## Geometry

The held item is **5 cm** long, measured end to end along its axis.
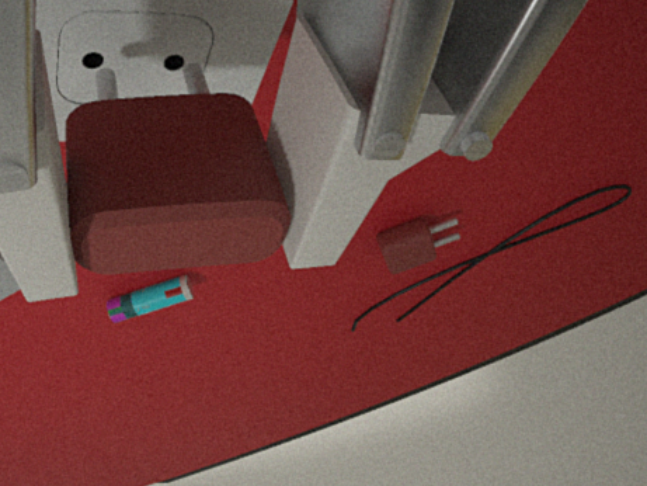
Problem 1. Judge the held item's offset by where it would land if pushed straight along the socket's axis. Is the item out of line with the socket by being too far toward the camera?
Yes
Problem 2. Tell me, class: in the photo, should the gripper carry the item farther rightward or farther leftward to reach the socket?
It should carry it farther leftward.
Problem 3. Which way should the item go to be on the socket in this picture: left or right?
left
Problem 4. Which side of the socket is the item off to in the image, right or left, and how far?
Right, 3 mm
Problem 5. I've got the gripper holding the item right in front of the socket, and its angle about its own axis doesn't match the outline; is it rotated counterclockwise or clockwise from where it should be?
It's rotated 9° counterclockwise from where it should be.
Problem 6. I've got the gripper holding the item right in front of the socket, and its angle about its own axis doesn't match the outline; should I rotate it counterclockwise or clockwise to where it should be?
Rotate it 9° clockwise.
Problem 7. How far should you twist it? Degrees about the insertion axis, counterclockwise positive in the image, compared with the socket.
-9
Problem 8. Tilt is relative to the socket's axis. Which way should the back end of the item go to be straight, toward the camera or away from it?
Away from the camera, by 4°.
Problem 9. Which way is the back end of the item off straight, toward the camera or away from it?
Toward the camera, by 4°.
